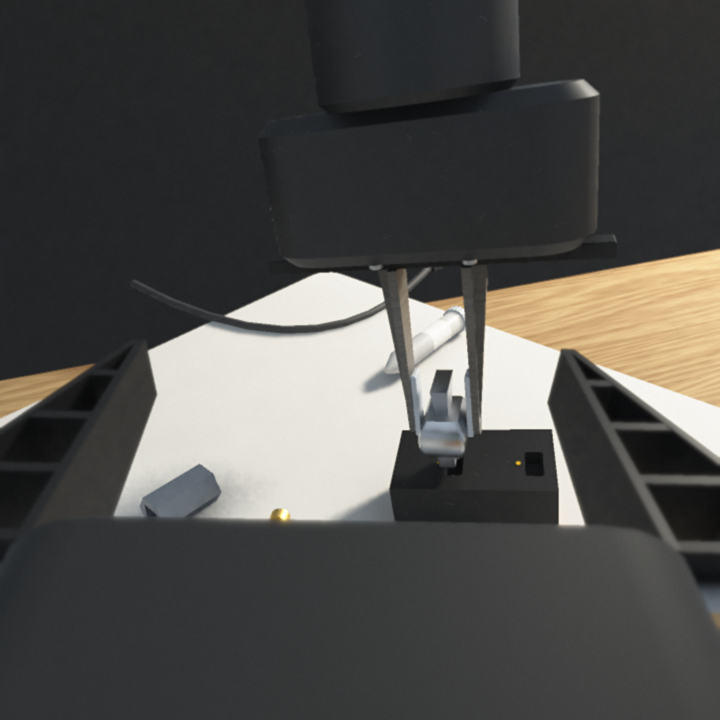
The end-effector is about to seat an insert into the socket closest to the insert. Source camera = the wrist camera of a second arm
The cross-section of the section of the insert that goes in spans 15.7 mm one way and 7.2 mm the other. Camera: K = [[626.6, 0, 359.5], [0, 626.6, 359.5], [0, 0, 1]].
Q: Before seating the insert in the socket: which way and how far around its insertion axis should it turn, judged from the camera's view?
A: counterclockwise 4°

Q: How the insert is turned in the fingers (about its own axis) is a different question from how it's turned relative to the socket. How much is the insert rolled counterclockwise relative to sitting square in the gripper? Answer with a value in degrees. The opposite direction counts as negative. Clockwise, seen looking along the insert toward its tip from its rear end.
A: 0

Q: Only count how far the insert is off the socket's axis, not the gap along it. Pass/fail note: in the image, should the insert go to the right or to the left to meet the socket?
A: To the right

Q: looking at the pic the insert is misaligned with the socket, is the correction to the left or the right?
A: to the right

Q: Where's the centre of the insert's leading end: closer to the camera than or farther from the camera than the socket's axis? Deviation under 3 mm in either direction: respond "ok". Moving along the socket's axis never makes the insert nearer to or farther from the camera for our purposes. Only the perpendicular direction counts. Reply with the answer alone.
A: ok

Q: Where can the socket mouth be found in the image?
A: [454, 463]

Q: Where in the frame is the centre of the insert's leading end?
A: [449, 456]

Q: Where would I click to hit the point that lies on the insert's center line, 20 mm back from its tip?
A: [445, 419]

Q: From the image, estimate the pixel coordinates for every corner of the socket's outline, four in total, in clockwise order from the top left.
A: [447, 451], [464, 451], [462, 475], [444, 475]

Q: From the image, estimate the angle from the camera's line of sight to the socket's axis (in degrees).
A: 50

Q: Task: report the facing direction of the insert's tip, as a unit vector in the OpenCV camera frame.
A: [0.15, 0.86, 0.49]

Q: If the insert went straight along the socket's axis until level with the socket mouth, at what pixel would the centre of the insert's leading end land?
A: [450, 463]
